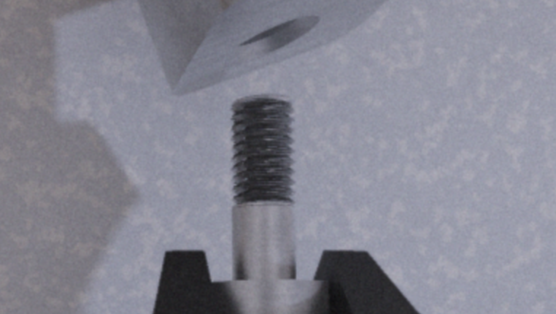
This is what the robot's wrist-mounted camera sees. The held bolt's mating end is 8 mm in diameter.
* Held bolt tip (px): [262, 102]
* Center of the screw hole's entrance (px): [270, 41]
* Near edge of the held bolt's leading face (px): [259, 94]
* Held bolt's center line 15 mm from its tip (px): [263, 221]
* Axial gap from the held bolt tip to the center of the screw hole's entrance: 6 mm
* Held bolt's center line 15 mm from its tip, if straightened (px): [304, 213]
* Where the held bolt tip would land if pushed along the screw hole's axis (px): [245, 58]
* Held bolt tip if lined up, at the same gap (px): [288, 87]
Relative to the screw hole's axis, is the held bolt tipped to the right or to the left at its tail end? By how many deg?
19° left
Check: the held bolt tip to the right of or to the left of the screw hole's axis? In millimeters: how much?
3 mm left
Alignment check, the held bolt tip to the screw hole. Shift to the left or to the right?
Right
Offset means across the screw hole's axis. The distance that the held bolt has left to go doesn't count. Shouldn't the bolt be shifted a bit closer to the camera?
Yes
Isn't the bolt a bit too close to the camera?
No
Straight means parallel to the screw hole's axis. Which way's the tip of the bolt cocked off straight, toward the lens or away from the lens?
Away
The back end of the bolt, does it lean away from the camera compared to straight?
No
